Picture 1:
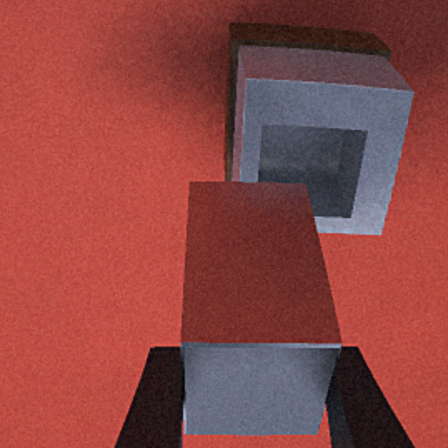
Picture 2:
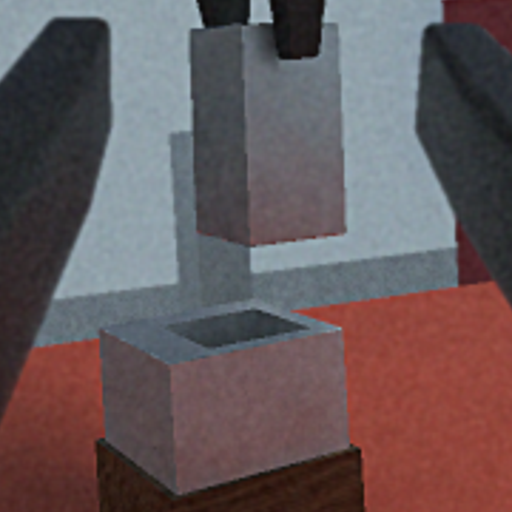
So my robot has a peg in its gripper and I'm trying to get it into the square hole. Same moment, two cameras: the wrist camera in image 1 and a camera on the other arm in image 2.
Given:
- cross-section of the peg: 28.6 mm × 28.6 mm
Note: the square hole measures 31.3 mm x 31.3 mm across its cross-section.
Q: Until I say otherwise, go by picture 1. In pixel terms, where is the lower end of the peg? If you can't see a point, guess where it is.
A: [245, 227]

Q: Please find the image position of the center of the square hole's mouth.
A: [309, 173]

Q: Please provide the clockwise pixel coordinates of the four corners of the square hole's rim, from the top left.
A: [262, 124], [368, 130], [350, 218], [254, 214]

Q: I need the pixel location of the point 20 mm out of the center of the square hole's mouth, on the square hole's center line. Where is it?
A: [320, 209]

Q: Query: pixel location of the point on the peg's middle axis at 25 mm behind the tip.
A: [250, 292]

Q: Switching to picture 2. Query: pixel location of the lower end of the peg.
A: [270, 234]

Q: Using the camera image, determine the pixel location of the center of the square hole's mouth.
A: [233, 327]

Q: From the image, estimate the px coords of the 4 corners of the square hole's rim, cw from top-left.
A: [159, 326], [255, 308], [311, 328], [209, 349]

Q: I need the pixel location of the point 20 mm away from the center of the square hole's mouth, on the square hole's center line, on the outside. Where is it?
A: [229, 255]

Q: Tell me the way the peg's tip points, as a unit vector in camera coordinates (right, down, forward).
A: [0.04, 1.00, 0.01]

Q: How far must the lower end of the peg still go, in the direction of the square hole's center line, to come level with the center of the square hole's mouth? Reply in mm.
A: 28.2 mm

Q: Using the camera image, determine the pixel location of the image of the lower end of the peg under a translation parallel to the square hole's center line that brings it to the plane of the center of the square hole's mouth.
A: [276, 341]

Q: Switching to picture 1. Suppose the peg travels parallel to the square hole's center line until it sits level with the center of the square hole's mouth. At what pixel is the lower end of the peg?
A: [239, 174]

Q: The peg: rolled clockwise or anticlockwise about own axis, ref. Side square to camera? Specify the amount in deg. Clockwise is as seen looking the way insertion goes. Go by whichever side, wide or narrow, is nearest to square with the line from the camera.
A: 6° clockwise

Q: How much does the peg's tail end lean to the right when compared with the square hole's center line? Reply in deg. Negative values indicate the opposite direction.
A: -1

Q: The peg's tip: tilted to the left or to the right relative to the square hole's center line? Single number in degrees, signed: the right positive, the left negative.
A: +1

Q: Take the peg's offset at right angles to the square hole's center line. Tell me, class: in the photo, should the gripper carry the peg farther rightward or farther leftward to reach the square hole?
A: It should carry it farther rightward.

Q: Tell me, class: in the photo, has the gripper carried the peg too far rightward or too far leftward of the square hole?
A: It has carried it too far leftward.

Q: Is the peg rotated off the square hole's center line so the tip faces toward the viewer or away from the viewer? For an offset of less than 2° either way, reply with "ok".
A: ok
